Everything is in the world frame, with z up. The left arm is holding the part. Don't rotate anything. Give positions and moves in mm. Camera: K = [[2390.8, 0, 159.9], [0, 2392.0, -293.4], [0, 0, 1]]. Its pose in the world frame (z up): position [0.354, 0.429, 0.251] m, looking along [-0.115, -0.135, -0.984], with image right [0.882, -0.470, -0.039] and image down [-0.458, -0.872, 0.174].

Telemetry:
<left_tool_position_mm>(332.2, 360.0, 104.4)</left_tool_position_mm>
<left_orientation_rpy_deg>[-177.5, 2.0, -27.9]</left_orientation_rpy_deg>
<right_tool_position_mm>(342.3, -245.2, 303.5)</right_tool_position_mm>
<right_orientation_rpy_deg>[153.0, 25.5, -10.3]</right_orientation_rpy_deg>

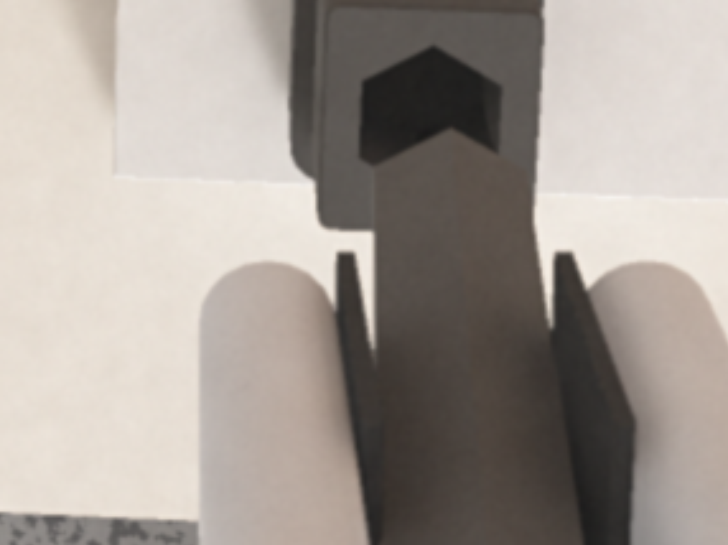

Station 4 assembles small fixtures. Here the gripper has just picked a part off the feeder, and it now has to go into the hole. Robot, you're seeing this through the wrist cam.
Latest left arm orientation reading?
[-177.5, 2.0, -27.9]
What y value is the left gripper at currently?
360.0
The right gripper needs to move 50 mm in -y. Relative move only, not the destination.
(0.0, -50.0, 0.0)
